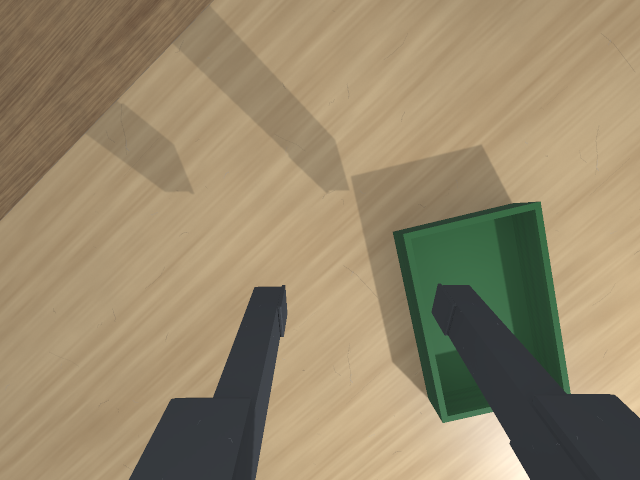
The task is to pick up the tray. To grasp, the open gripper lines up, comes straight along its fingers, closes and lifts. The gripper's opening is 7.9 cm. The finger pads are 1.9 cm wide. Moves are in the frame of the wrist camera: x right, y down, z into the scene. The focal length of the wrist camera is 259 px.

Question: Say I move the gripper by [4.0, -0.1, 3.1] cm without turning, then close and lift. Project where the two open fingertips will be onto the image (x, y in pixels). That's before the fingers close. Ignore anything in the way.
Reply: [353, 287] and [473, 286]

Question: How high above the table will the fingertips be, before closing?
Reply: 1.4 cm

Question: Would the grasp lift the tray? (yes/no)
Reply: yes

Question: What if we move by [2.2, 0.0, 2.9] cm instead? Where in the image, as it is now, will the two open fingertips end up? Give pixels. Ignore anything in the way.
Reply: [325, 289] and [447, 288]

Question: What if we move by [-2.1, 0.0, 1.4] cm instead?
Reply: [254, 293] and [388, 292]

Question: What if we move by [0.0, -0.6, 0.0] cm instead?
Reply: [286, 288] and [434, 287]

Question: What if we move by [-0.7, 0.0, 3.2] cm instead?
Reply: [282, 288] and [401, 287]

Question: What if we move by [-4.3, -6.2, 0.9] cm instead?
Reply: [212, 186] and [351, 185]

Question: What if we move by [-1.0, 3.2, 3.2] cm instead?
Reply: [278, 336] and [398, 335]
